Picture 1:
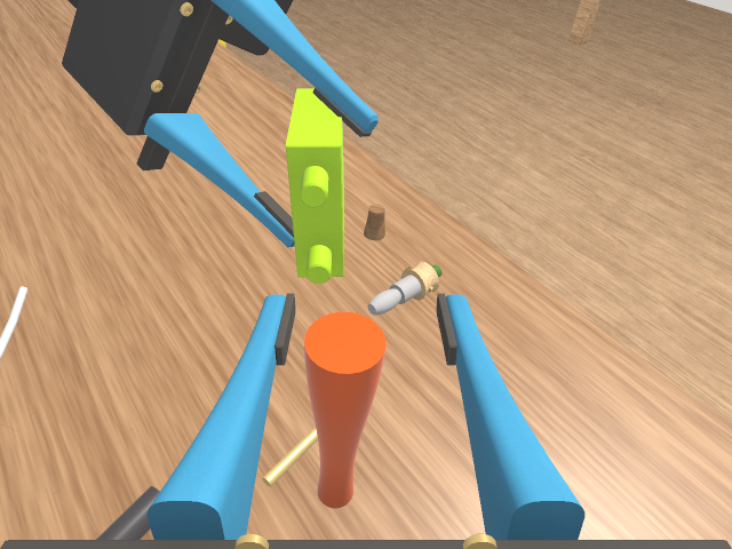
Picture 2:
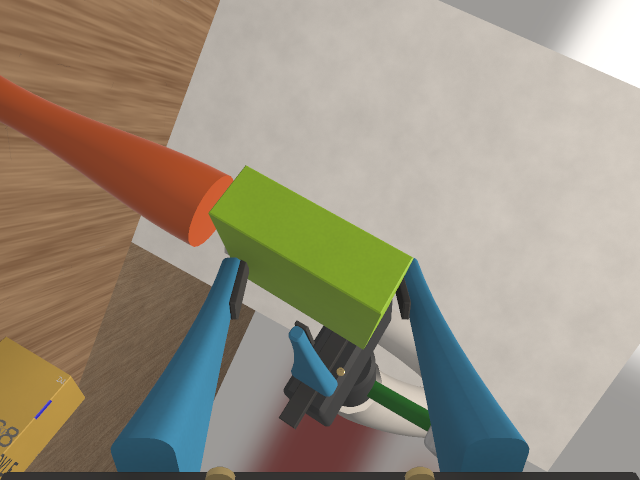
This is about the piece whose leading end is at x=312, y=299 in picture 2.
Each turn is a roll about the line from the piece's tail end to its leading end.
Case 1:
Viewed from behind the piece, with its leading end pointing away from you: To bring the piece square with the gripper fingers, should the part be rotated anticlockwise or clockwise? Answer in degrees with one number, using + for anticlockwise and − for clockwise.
32
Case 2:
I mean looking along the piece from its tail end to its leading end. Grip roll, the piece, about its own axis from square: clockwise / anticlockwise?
Clockwise
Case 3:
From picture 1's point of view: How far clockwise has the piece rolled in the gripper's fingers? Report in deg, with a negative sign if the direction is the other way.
-32
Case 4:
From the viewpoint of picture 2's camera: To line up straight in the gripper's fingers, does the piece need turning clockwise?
No
